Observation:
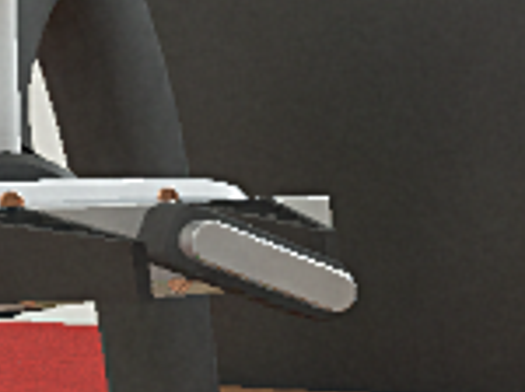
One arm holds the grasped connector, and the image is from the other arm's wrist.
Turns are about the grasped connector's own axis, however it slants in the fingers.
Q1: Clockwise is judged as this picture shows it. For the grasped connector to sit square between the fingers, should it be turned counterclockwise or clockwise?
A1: counterclockwise
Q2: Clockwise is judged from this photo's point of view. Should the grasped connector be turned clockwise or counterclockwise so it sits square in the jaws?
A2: counterclockwise
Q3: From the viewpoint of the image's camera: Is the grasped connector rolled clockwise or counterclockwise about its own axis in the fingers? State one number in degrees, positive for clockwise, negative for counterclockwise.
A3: +25
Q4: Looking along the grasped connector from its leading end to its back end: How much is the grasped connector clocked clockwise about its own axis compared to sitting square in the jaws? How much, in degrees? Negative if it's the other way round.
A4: +25
